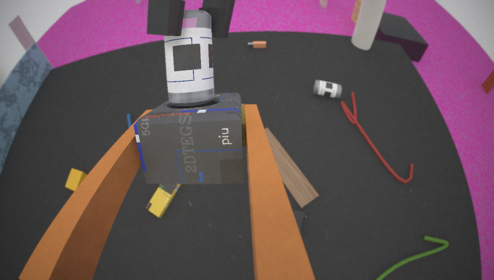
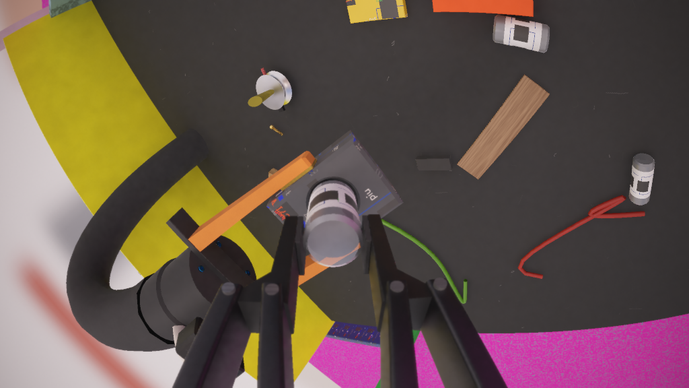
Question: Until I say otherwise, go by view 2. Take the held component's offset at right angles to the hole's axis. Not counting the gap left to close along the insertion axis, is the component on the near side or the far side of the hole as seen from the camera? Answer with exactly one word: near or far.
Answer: near
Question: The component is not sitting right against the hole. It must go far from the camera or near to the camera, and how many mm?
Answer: Far from the camera, by 1.1 mm.
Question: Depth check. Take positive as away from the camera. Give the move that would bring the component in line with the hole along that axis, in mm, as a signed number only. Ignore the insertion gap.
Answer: +1.1
